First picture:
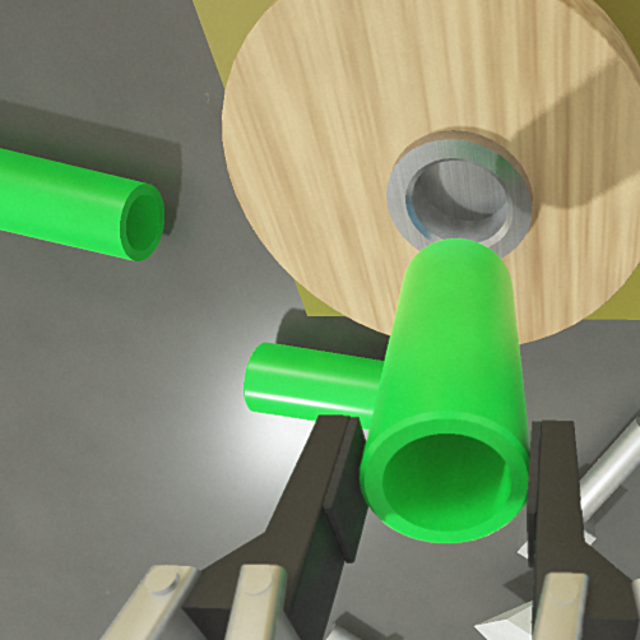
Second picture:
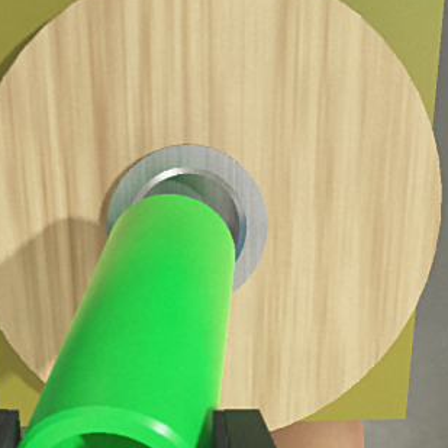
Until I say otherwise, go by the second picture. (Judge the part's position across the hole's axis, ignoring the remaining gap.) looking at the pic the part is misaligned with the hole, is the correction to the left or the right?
to the right

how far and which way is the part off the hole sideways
5.2 mm left

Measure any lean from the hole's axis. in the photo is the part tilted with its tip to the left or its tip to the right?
right

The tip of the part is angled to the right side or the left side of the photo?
It is angled to the right side.

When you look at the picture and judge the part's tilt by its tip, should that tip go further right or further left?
The tip should go further left.

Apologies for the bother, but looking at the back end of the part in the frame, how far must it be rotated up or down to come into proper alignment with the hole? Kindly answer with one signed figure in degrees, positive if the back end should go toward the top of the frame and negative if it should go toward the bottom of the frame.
+15.0°

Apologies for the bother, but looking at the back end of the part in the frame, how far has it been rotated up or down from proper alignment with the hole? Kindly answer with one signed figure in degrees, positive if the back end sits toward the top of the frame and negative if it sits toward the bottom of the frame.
-15.0°

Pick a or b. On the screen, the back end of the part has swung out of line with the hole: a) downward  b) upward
a
